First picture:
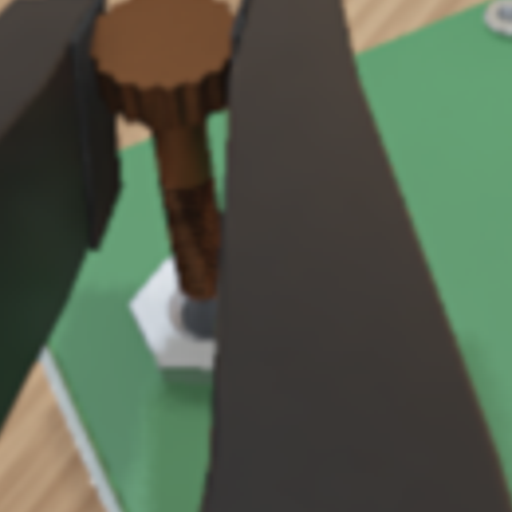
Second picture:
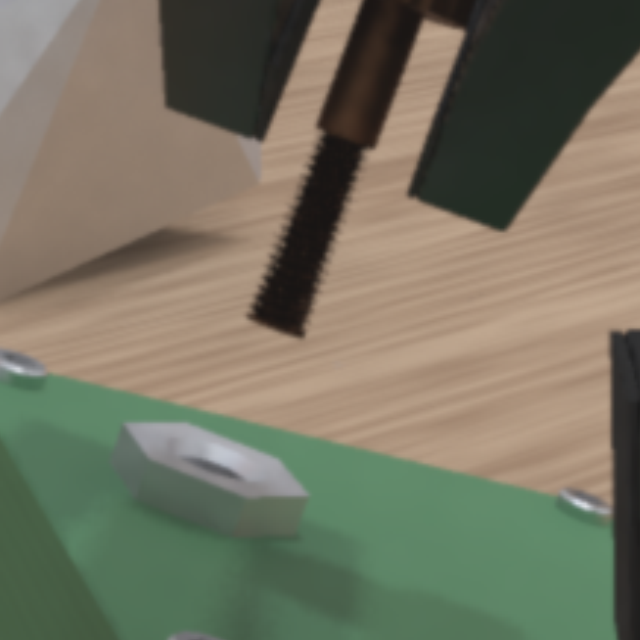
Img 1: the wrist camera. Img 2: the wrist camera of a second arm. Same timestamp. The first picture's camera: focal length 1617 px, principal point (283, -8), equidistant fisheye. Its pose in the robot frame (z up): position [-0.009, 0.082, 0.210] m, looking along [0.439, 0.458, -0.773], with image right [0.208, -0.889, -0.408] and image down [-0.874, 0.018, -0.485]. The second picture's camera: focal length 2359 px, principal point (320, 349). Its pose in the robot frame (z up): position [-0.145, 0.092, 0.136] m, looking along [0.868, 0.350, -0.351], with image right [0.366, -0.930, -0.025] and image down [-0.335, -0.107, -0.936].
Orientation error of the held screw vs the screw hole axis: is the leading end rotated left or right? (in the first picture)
left
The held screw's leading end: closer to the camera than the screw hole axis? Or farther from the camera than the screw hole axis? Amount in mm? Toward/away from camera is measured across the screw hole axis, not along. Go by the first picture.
closer, 5.8 mm
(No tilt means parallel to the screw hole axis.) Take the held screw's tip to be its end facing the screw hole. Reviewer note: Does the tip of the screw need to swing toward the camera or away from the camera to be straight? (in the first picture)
The tip needs to swing 7° away from the camera.
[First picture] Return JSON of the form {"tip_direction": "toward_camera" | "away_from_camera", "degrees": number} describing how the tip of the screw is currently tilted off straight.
{"tip_direction": "toward_camera", "degrees": 7}
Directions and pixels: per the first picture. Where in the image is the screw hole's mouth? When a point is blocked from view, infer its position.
(208, 307)
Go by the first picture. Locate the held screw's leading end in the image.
(202, 281)
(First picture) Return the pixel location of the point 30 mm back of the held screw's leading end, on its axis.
(172, 83)
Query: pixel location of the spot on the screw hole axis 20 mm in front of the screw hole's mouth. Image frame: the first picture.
(188, 212)
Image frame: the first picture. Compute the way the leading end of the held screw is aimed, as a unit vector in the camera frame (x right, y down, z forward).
[0.06, 0.76, 0.65]
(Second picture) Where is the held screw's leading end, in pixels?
(274, 328)
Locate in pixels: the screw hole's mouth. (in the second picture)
(215, 458)
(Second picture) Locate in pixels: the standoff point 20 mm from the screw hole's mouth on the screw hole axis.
(287, 260)
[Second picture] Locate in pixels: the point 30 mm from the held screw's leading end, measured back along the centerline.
(392, 12)
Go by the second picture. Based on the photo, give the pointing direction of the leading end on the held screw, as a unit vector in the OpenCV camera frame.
[-0.35, 0.93, 0.09]
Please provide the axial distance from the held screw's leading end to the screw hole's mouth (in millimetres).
14.9 mm
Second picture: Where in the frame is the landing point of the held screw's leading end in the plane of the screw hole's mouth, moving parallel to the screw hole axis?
(220, 478)
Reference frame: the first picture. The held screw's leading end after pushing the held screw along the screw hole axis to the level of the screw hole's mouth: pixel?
(216, 348)
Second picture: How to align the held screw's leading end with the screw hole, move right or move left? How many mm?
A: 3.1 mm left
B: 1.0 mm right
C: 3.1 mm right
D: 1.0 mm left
D
